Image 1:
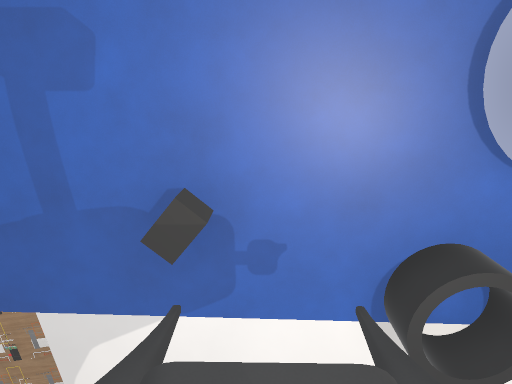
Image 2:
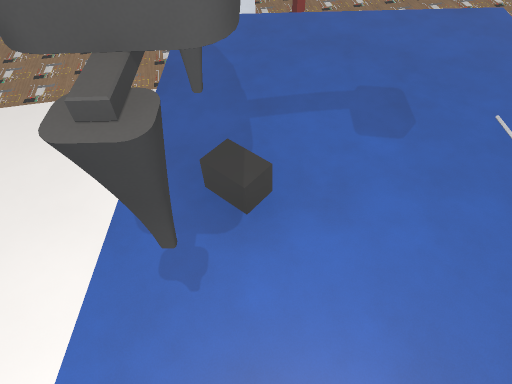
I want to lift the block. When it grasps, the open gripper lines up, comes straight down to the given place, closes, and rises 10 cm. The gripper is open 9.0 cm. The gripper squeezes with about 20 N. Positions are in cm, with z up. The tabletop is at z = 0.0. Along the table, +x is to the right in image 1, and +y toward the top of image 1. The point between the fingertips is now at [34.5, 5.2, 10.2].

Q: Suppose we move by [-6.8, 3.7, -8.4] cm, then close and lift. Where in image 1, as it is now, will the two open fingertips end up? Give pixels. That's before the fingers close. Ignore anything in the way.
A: [115, 195] and [236, 194]

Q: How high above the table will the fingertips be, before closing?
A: 1.8 cm

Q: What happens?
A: A finger catches its edge, and pushes it aside.
